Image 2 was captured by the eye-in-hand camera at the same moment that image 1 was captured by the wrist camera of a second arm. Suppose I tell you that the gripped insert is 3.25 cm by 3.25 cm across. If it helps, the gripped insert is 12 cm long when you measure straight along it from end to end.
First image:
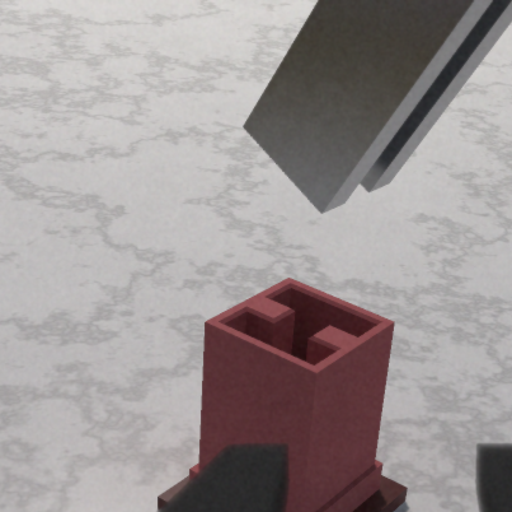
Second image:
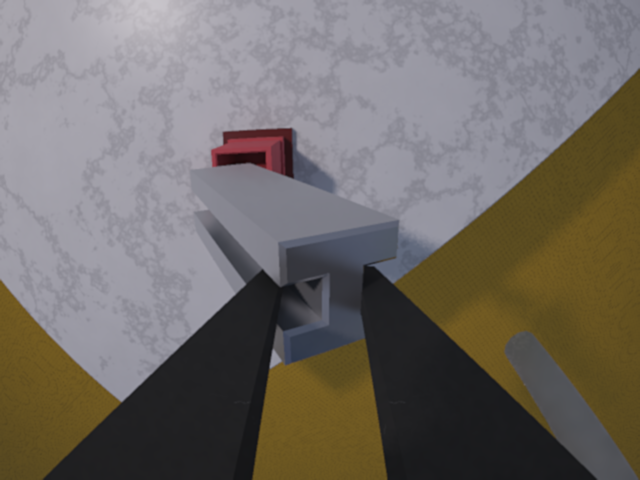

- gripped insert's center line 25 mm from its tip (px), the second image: x=234, y=206
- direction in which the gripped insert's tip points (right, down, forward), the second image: [-0.48, -0.29, 0.83]
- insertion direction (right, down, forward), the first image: [-0.12, 0.86, 0.50]
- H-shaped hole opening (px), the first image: x=301, y=321
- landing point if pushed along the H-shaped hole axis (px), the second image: x=242, y=178
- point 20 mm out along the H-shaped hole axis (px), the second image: x=235, y=184
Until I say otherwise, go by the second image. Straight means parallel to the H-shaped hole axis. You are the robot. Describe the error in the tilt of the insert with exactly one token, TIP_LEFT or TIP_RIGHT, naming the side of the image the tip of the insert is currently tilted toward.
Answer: TIP_LEFT
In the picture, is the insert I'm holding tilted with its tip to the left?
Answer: Yes
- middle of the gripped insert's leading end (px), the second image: x=221, y=196
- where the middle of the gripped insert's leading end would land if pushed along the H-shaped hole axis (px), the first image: x=301, y=321
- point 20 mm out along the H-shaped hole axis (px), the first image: x=307, y=262
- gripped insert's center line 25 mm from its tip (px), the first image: x=360, y=93
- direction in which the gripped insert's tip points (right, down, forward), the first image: [-0.50, 0.58, 0.65]
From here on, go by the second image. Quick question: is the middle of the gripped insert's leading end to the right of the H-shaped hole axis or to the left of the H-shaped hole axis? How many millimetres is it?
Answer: 0.0 mm
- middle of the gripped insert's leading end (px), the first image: x=316, y=158
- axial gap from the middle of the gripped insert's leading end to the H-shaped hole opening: 52.0 mm
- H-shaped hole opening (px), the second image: x=242, y=178
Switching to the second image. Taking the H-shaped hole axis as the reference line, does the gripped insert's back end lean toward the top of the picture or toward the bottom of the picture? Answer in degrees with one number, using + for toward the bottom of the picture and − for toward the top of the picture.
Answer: 0
